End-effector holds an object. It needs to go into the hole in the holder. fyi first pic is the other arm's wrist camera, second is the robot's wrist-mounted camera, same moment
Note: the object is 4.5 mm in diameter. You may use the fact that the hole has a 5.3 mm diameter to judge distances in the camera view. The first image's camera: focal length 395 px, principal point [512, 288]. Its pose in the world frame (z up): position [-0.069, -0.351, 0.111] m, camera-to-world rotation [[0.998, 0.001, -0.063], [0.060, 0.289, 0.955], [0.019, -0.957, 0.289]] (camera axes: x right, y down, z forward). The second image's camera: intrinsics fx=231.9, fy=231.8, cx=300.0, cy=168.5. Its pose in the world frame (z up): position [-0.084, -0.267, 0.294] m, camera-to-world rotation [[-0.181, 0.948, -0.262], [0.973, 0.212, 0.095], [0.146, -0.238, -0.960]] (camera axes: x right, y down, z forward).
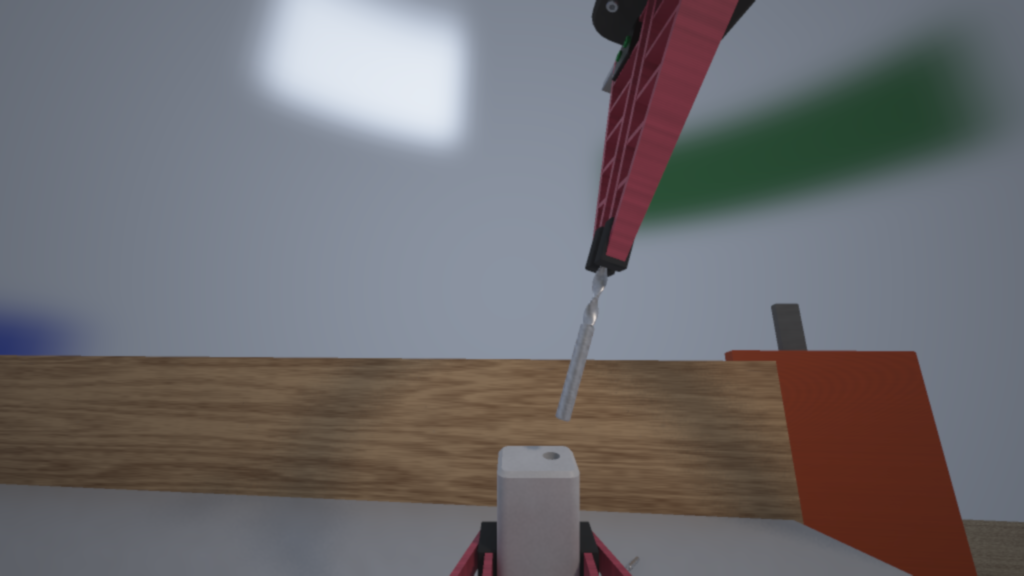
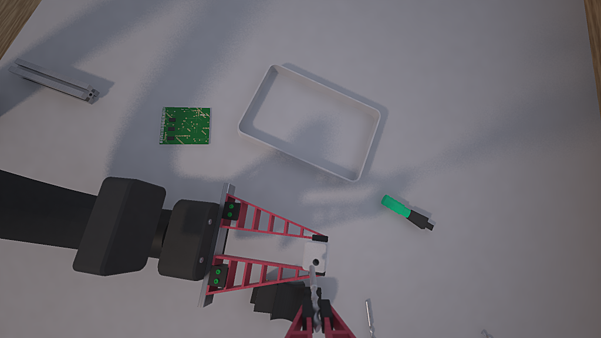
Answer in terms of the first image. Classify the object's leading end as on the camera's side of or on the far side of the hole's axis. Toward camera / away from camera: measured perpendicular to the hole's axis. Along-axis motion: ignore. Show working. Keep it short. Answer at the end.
Leading end at [562, 419], hole at [551, 455]
Gap along the axis ≈ 11.7 mm
Pushed straight in, it lands at [562, 458]
Its miss has a component of 2.0 px towards the camera
Scale that way ≈ 1.47 px/mm
Offset = 2.0 / 1.47 = 1.4 mm
So: Camera's side
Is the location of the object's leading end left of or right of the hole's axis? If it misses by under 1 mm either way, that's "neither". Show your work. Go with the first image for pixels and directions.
Leading end at [562, 419], hole at [551, 455]
Gap along the axis ≈ 11.7 mm
Pushed straight in, it lands at [562, 458]
Its miss has a component of 10.9 px right
Scale that way ≈ 3.35 px/mm
Offset = 10.9 / 3.35 = 3.3 mm
So: Right
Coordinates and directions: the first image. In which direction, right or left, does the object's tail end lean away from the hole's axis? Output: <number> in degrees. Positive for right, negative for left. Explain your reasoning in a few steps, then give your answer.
Leading end at [562, 419]
30 mm back along its center line: [588, 323]
If it were straight, that would be at [562, 319]
The difference has a component of 27.1 px right
At about 3.33 px/mm, that's 27.1 / 3.33 = 8.1 mm
Its tail end leans asin(8.1 / 30) = 16° that way, so its leading end points left
So: 16
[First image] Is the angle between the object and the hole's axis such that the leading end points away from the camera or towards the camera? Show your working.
If it were straight, the object would be seen about 71° from end-on
It's seen about 84° from end-on
Its tail end leans 84 - 71 = 13° away from the camera, so its leading end points towards the camera
So: Towards
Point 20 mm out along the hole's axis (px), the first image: [551, 390]
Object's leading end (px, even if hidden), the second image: [311, 267]
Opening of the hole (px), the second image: [315, 262]
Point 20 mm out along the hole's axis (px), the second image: [313, 264]
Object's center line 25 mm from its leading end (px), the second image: [313, 284]
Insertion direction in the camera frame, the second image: [0.16, 0.29, 0.94]
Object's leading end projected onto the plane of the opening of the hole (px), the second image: [313, 266]
